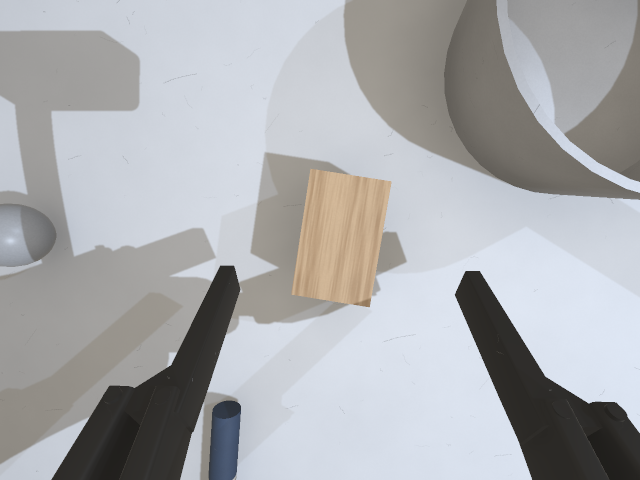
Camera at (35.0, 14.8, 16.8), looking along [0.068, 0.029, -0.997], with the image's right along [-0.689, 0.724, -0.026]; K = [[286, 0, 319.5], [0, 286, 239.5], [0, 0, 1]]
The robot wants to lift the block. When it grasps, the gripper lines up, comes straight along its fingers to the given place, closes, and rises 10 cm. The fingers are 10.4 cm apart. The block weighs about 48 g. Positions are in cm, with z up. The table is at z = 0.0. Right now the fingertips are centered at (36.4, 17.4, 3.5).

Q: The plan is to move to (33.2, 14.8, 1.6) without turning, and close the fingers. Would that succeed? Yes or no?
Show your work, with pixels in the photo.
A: Open fingertips: (253, 193) and (452, 196)
Their height above the table: 1.6 cm
Way in: clear.
The fingers overlap it by 3.2 cm from their tips.
Width at the pads: 4.0 cm
Once gripped, the pads press on it head-on.
Weight: about 48 g
Center of mass: (338, 236)
The pads can hold that.
Answer: Yes

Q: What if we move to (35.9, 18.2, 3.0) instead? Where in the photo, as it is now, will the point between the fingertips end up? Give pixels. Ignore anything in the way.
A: (366, 282)
